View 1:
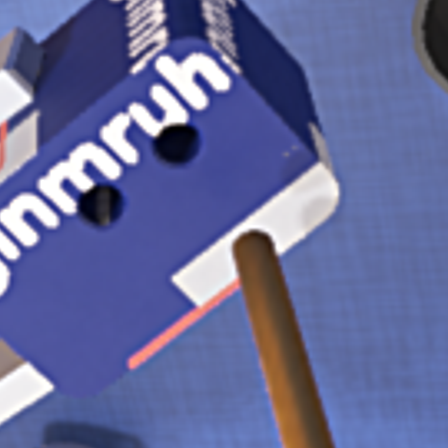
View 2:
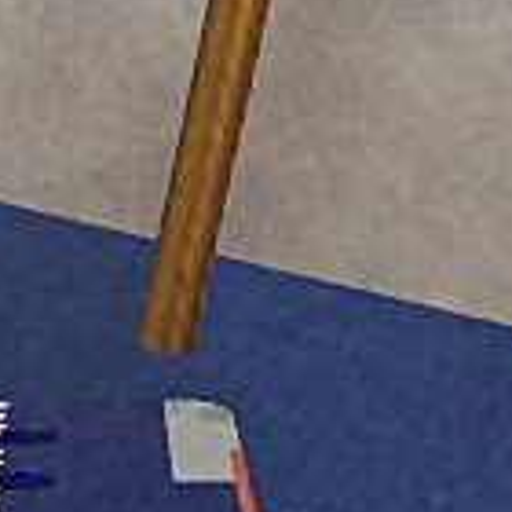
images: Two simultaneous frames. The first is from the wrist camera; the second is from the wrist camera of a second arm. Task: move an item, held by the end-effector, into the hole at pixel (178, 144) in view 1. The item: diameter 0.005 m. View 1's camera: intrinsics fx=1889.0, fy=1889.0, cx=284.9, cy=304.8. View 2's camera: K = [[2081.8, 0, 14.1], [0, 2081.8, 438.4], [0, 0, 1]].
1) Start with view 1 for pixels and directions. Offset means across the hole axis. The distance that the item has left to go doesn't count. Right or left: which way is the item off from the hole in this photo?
It's off to the right.

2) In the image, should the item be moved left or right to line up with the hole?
Left

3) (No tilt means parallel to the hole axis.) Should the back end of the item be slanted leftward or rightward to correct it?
It should be slanted leftward.

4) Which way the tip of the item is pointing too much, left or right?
It points too much to the left.

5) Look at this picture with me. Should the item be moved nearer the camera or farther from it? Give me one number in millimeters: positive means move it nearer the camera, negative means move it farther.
+10.0 mm

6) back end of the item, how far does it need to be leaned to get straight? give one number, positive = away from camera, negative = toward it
-10°
